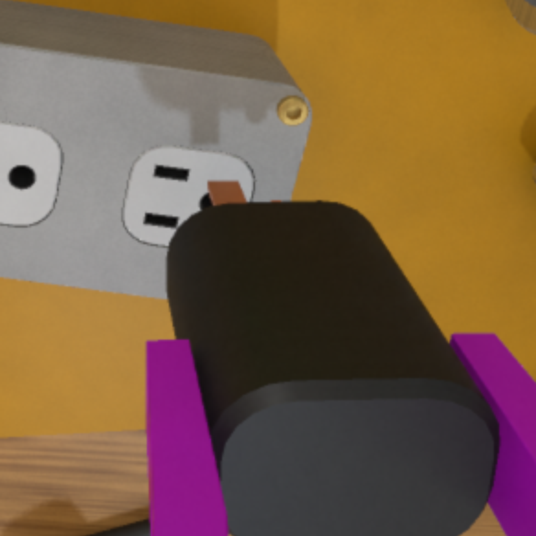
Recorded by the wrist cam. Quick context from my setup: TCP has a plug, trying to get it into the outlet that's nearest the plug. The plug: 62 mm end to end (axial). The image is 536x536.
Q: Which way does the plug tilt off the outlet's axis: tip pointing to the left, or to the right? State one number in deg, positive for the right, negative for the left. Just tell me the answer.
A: 0
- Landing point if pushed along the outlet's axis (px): (229, 168)
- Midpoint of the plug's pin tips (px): (246, 209)
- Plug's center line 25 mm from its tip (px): (278, 290)

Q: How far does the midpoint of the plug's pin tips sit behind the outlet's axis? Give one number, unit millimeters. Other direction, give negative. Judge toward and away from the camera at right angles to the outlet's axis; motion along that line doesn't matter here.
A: -4.8

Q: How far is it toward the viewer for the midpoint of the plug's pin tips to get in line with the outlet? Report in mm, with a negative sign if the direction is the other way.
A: -4.8
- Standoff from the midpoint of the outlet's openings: 16.3 mm
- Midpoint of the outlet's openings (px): (188, 200)
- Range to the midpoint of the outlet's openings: 19.0 cm
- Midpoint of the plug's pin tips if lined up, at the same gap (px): (200, 243)

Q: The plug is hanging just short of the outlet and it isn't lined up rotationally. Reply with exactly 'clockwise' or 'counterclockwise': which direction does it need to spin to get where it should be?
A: clockwise

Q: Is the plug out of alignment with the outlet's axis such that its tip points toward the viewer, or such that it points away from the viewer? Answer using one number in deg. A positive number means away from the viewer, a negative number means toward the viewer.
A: 0
